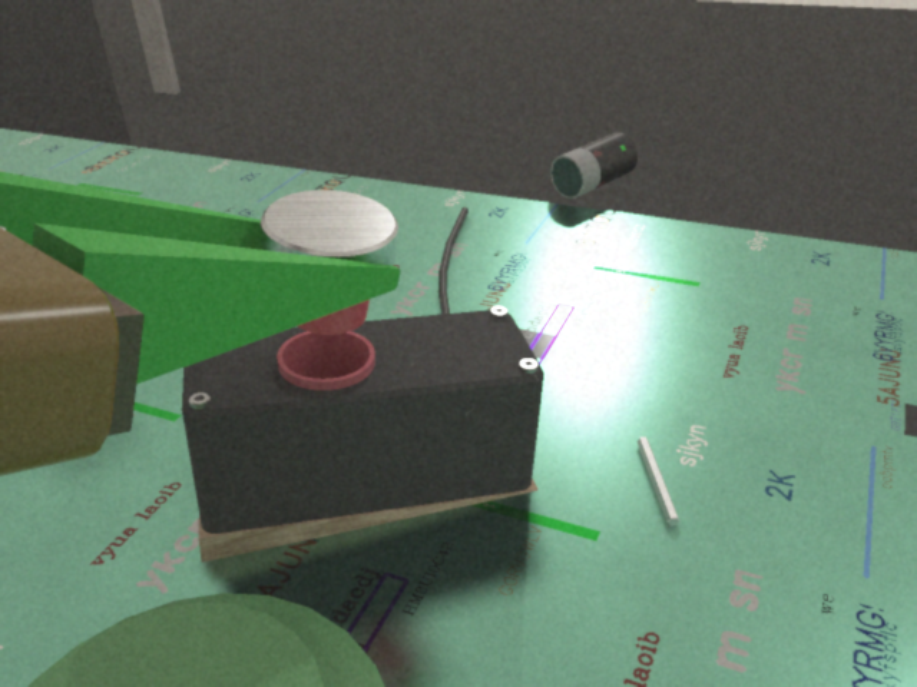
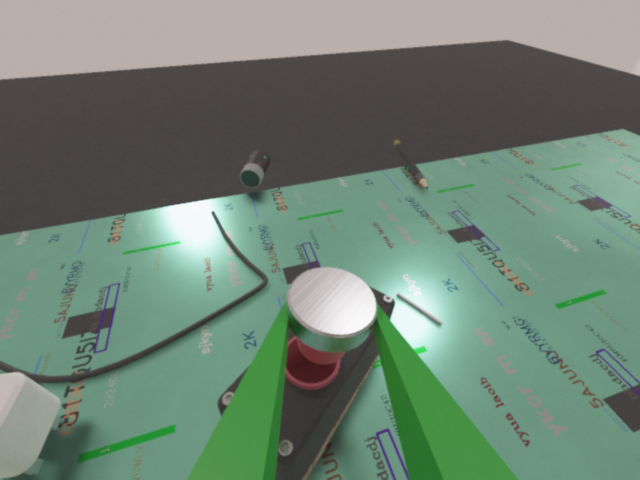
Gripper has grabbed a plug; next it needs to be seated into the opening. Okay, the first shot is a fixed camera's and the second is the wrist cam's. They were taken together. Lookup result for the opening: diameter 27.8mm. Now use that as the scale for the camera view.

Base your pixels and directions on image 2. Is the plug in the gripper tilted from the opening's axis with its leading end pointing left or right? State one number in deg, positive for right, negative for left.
-5
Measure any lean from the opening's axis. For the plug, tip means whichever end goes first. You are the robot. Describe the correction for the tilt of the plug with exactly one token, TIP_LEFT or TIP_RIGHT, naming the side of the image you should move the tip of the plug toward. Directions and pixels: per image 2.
TIP_RIGHT
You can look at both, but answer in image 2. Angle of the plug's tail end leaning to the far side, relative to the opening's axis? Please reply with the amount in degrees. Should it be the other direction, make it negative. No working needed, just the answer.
1
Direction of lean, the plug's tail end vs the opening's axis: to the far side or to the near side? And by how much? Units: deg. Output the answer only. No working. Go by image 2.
1 deg to the far side
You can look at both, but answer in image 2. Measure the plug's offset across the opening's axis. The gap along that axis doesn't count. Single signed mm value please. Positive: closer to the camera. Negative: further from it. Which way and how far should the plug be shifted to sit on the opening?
-2
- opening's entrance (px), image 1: (326, 353)
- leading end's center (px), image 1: (327, 311)
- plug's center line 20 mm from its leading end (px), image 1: (329, 254)
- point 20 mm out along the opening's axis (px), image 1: (323, 299)
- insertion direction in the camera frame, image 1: [-0.04, 0.84, 0.54]
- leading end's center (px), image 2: (322, 341)
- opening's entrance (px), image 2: (311, 357)
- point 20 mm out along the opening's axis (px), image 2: (312, 334)
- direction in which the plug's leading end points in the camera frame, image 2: [-0.14, 0.78, 0.61]
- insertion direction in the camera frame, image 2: [-0.05, 0.78, 0.62]
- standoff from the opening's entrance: 19 mm
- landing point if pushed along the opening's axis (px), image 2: (320, 362)
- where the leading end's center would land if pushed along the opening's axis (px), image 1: (329, 363)
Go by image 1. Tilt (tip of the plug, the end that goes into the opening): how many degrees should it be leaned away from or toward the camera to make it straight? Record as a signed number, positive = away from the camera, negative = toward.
-4°
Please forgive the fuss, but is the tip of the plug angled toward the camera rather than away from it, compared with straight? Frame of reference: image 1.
No
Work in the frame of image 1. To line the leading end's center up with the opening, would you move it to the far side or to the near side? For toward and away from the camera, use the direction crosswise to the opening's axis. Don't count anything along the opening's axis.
far side
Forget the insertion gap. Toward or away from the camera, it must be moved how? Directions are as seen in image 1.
Away from the camera
